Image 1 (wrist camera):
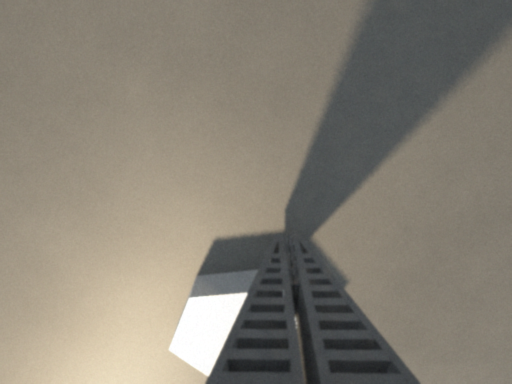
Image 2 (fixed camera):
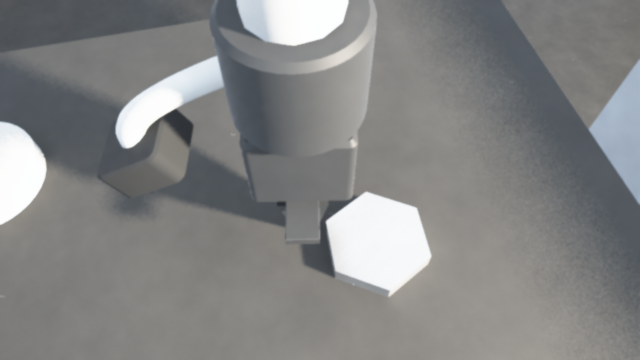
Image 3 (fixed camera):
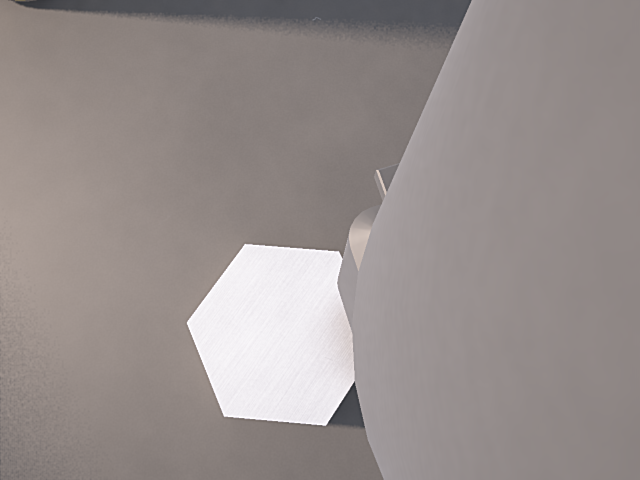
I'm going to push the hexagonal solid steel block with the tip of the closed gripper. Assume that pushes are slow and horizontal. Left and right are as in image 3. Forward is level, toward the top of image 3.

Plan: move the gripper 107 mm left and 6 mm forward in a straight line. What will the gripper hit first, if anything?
The hexagonal solid steel block
